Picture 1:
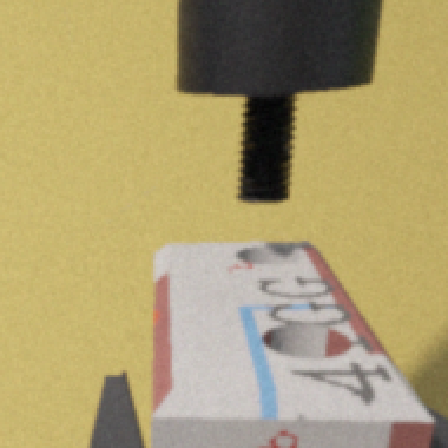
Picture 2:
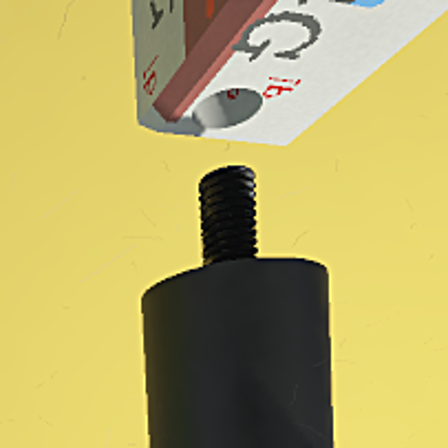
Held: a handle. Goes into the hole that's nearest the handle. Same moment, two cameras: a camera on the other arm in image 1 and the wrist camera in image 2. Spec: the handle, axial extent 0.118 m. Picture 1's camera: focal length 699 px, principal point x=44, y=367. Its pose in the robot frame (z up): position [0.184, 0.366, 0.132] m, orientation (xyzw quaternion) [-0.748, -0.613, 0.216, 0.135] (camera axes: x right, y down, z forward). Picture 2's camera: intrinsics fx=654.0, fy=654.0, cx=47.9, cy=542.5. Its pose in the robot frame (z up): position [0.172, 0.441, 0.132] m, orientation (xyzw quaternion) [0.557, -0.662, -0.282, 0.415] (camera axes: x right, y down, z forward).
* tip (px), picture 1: x=262, y=198
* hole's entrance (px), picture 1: x=267, y=255
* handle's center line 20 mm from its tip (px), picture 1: x=273, y=50
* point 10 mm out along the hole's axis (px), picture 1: x=273, y=188
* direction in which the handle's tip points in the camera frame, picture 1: [0.07, 0.89, 0.44]
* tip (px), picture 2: x=226, y=178
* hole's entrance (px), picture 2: x=226, y=109
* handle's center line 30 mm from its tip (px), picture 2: x=235, y=390
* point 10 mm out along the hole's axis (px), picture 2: x=229, y=184
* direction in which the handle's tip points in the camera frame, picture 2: [-0.06, -1.00, -0.07]
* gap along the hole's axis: 8 mm
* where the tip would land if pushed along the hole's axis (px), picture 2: x=223, y=119
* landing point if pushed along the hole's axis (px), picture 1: x=259, y=250

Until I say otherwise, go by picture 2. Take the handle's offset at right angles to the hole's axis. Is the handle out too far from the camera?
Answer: Yes

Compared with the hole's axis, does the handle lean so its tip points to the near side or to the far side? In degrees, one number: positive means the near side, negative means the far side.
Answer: 0

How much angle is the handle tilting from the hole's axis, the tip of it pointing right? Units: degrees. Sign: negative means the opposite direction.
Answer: 0

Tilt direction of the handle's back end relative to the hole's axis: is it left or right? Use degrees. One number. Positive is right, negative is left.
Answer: 0
